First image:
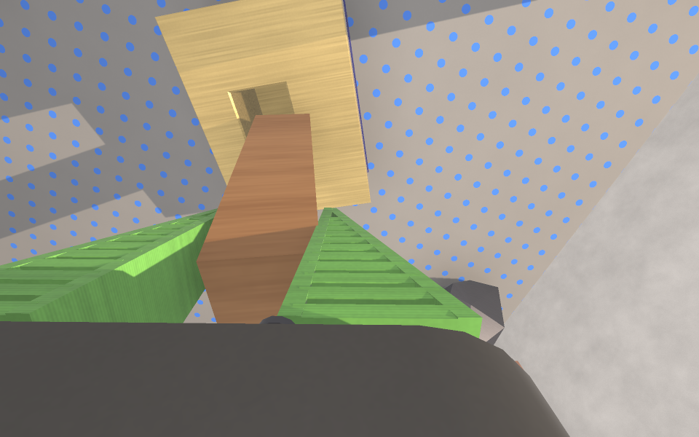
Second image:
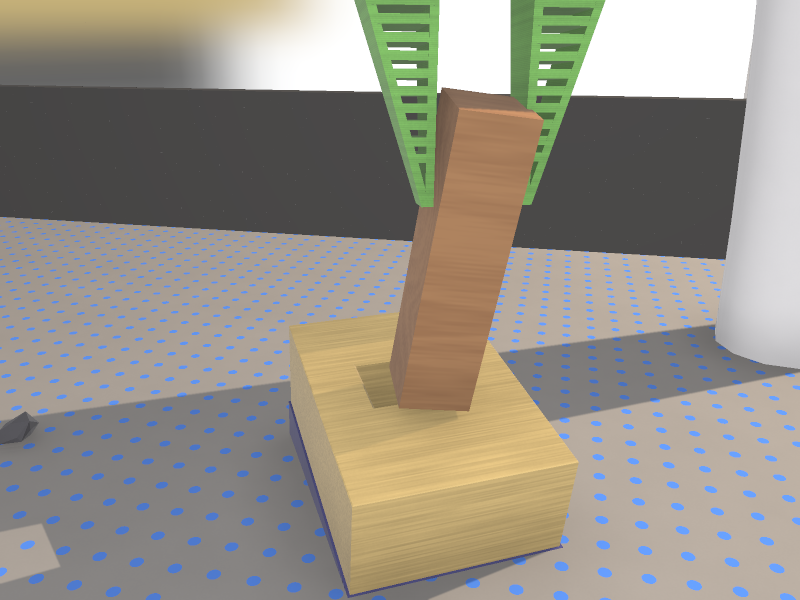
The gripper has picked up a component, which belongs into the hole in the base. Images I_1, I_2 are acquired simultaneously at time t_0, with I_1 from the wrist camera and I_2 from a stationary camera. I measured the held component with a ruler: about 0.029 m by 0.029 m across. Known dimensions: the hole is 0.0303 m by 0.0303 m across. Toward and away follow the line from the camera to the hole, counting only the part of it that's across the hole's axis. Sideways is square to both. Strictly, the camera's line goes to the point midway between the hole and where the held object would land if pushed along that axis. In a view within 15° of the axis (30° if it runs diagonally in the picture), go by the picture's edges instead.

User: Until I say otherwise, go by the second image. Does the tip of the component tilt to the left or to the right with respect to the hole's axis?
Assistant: Left
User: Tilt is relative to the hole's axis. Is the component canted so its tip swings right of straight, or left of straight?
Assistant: Left
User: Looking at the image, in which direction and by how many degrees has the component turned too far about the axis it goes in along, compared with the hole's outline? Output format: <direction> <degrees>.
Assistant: clockwise 9
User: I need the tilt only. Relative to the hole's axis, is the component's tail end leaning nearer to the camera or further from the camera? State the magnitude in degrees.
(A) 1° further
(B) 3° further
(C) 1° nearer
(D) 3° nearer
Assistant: B
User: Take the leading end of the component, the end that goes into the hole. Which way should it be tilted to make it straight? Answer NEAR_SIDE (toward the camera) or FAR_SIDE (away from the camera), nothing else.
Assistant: FAR_SIDE
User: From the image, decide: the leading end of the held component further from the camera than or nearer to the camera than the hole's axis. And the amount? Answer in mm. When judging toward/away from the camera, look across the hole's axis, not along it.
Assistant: Nearer, 10 mm
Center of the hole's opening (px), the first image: [265, 116]
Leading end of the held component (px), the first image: [285, 140]
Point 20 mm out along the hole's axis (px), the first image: [257, 129]
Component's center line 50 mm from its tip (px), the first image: [281, 180]
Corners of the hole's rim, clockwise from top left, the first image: [229, 93], [285, 83], [299, 138], [248, 146]
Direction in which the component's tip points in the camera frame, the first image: [-0.12, -0.55, 0.83]
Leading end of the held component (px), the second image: [427, 388]
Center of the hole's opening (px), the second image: [398, 379]
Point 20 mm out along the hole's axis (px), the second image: [401, 341]
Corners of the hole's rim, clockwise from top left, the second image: [355, 364], [420, 355], [444, 395], [374, 406]
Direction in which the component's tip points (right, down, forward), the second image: [-0.16, 0.87, 0.47]
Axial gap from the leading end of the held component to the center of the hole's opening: 4 mm
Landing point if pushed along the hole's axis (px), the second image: [427, 395]
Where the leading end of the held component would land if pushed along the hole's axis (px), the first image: [286, 137]
